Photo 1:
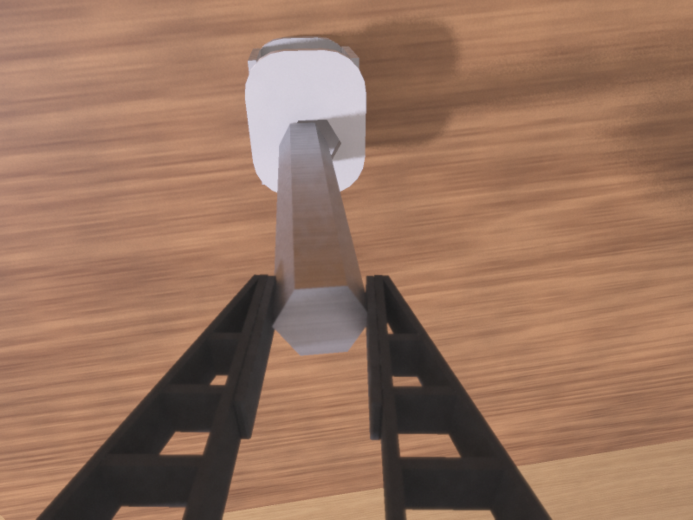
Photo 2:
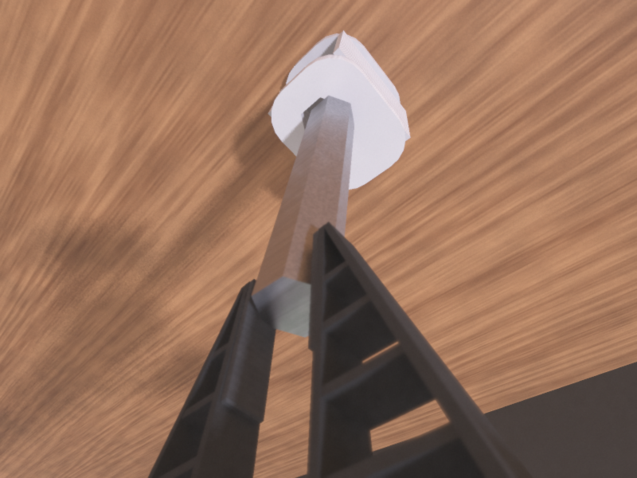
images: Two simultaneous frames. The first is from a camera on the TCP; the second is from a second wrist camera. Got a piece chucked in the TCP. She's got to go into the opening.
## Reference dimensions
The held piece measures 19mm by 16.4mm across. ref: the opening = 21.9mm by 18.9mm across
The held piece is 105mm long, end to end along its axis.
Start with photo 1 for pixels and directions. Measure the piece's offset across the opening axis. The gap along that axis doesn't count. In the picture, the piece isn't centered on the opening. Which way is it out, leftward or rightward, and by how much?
Leftward, 4 mm

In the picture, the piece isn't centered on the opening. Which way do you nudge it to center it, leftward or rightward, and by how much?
Rightward, 4 mm

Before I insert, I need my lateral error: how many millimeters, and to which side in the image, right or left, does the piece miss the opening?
4 mm, left
